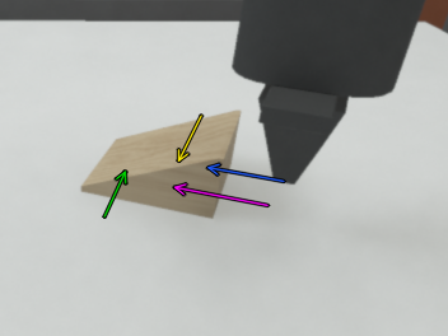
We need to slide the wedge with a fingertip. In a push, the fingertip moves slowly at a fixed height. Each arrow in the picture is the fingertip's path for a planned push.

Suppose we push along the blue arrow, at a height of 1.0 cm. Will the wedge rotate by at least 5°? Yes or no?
No

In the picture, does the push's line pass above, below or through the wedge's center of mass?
Through it

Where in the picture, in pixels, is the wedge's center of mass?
(178, 162)

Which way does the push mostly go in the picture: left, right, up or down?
left
